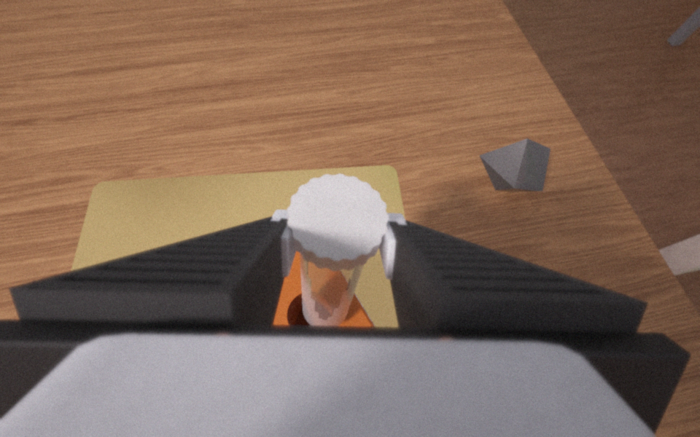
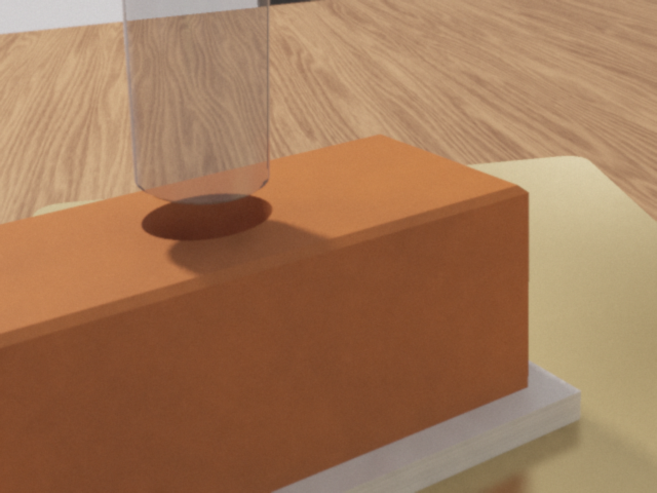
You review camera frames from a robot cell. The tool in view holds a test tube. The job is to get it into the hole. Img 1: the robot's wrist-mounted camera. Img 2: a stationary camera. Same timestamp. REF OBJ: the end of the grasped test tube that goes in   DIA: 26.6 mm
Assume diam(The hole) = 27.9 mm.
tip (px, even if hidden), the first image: [325, 307]
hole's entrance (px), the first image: [309, 313]
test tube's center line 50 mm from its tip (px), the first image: [329, 276]
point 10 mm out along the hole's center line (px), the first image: [308, 311]
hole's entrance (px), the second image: [207, 215]
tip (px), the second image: [202, 180]
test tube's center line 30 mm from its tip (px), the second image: [197, 28]
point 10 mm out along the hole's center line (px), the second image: [201, 170]
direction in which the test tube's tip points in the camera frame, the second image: [-0.03, 0.90, 0.44]
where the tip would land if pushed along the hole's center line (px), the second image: [209, 232]
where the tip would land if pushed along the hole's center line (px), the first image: [325, 310]

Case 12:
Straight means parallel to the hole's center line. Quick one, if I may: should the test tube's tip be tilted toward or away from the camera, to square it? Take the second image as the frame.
Toward

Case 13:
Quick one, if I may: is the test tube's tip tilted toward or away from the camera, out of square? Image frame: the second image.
Away

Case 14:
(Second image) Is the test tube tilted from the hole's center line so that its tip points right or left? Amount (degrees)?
left, 5.2 degrees

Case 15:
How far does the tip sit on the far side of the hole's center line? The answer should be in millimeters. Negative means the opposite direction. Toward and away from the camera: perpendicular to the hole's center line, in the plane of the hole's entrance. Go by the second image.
-10.0

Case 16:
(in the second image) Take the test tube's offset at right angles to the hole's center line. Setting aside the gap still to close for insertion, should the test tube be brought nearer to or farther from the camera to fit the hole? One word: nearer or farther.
farther
